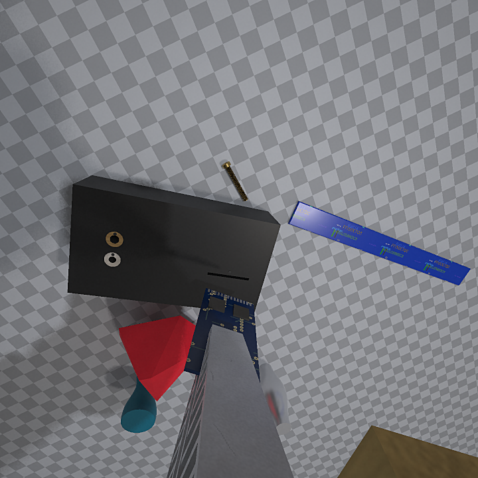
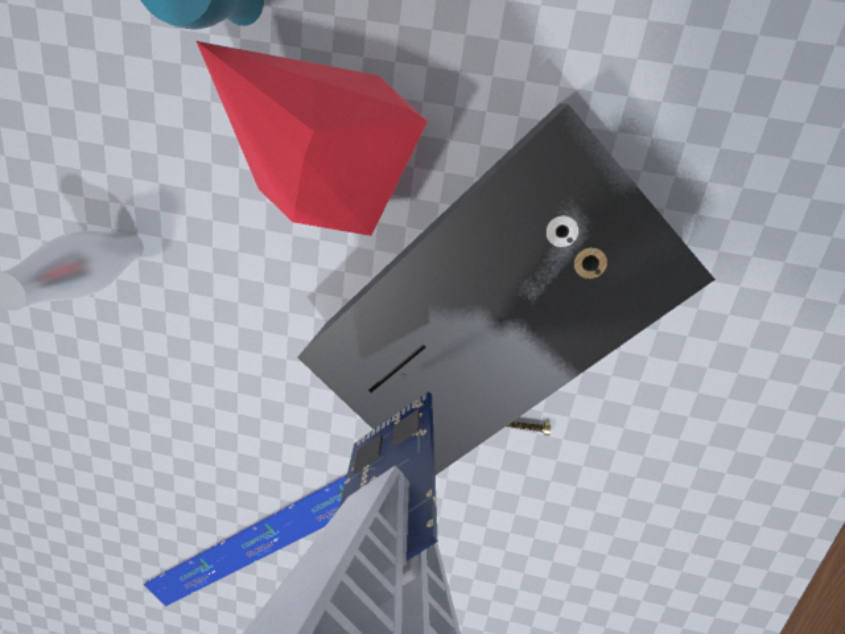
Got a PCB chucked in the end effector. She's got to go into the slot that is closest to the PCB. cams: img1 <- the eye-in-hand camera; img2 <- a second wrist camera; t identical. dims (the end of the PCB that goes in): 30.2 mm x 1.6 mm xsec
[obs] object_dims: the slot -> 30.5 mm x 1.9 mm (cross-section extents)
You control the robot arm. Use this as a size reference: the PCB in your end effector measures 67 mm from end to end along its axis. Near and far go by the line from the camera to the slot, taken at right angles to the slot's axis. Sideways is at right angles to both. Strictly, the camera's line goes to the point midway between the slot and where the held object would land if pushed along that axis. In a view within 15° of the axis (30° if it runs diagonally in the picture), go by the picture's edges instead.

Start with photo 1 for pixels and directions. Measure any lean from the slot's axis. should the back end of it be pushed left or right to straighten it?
right
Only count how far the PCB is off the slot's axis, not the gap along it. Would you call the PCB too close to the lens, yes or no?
Yes
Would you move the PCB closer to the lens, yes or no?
No
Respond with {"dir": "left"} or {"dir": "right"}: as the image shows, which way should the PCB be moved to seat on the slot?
{"dir": "right"}
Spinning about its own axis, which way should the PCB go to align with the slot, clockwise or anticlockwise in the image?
It should go anticlockwise.
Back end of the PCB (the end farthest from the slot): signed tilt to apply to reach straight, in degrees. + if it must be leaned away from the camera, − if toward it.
6.5°
